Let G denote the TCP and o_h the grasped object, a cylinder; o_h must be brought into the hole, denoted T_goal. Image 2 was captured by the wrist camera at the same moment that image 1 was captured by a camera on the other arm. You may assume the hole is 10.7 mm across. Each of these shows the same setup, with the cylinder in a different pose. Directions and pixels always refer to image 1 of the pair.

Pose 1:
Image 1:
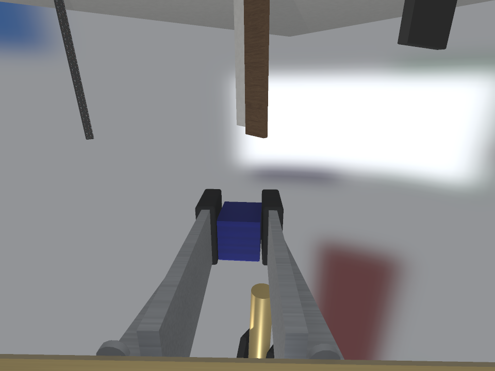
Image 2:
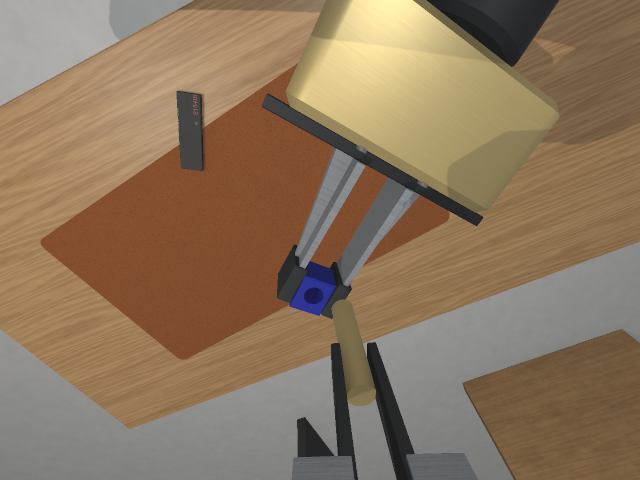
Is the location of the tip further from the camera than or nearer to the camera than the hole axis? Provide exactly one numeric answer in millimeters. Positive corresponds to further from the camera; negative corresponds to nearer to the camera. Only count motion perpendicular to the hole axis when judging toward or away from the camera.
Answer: -8.7
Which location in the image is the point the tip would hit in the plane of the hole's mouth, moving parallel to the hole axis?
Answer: [263, 261]

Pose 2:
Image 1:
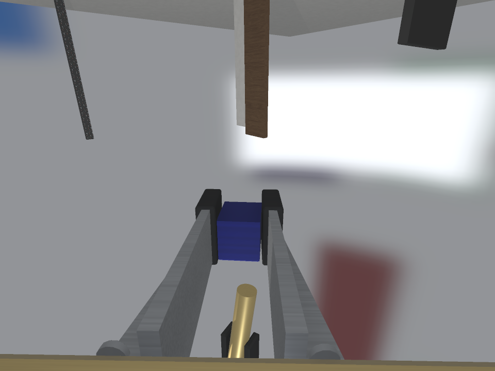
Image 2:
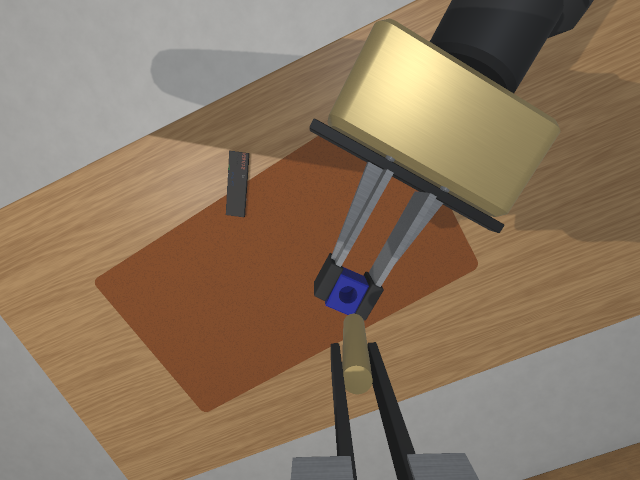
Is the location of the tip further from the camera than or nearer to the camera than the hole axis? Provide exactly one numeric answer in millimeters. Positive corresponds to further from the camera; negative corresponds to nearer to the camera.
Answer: 3.9
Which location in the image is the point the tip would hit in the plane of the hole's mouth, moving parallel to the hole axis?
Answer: [246, 245]

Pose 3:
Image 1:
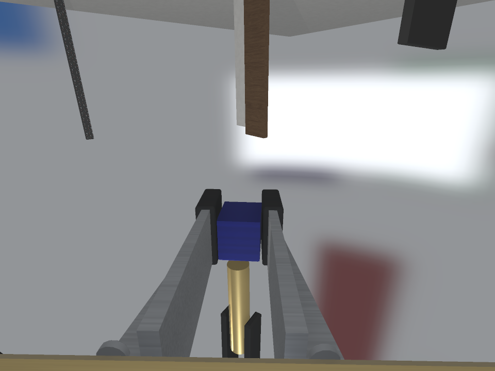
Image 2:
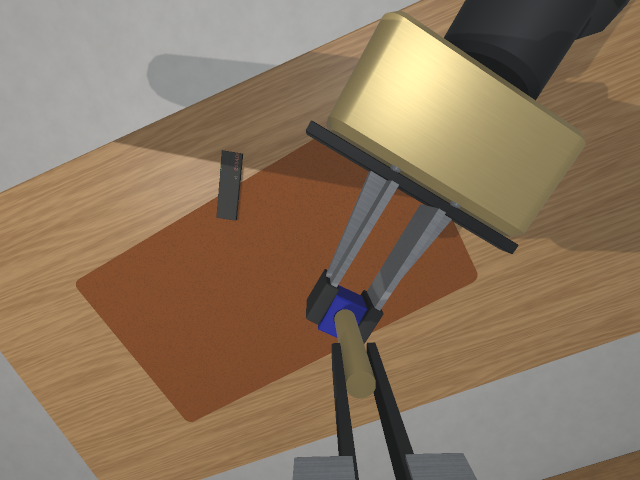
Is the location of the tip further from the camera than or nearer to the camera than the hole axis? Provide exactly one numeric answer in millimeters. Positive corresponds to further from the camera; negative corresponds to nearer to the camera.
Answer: -2.1
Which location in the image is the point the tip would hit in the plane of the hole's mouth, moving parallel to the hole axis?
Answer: [238, 252]

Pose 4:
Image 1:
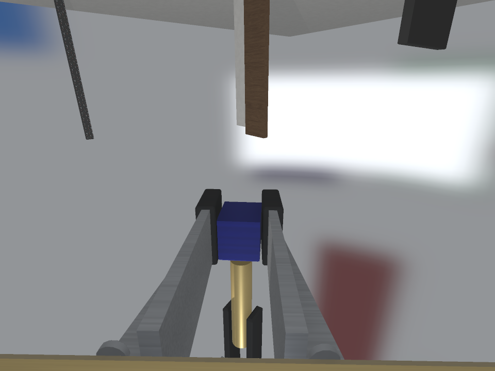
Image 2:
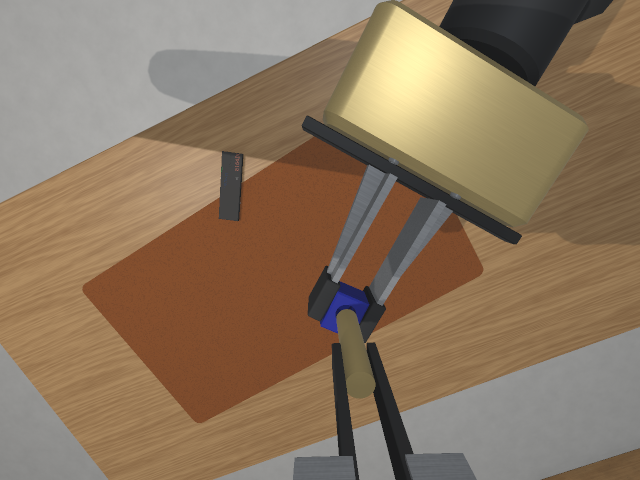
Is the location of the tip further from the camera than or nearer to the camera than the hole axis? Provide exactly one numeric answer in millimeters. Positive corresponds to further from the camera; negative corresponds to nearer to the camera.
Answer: 0.0
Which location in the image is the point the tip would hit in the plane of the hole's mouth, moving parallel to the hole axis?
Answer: [241, 250]

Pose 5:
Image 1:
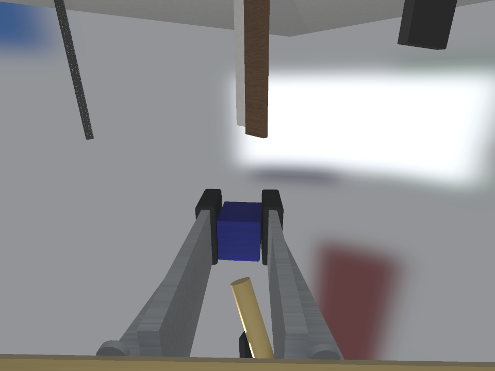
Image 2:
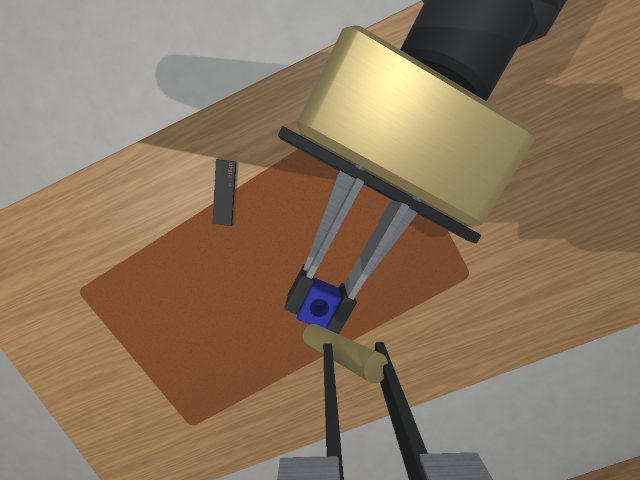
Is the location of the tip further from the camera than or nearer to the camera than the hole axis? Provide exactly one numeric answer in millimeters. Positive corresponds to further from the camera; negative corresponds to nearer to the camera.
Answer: 5.8
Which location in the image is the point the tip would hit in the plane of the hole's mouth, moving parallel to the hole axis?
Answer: [239, 243]
